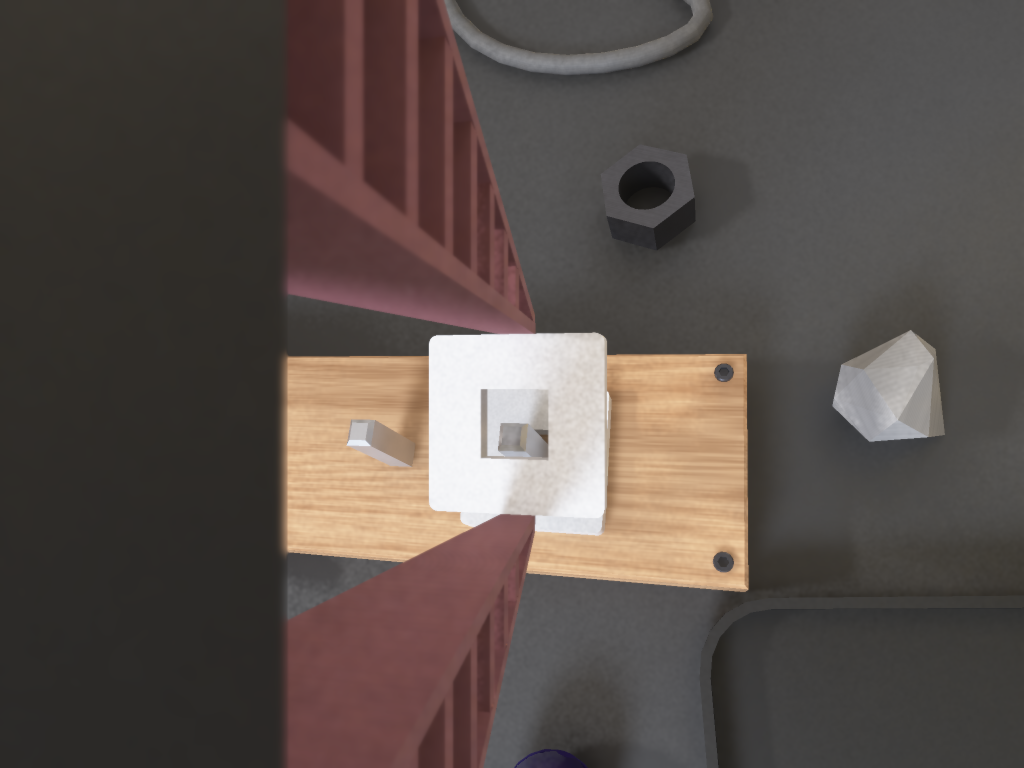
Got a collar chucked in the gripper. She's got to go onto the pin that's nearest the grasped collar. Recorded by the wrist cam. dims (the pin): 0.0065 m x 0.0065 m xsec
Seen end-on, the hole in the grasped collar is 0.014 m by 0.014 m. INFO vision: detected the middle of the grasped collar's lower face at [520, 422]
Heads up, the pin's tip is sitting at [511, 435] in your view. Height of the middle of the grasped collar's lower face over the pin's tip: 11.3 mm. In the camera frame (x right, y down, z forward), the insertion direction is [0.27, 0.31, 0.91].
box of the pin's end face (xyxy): [501, 426, 521, 445]
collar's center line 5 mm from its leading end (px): [514, 424]
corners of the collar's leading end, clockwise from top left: [437, 337], [607, 334], [607, 513], [437, 506]
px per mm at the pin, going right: 4.3
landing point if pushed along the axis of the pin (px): [533, 435]

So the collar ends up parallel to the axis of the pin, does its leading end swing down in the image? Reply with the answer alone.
yes

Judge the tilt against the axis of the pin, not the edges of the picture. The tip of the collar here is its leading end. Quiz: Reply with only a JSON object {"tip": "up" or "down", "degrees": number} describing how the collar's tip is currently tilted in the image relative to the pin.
{"tip": "up", "degrees": 18}

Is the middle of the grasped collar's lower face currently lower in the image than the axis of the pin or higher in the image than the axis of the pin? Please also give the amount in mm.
0 mm
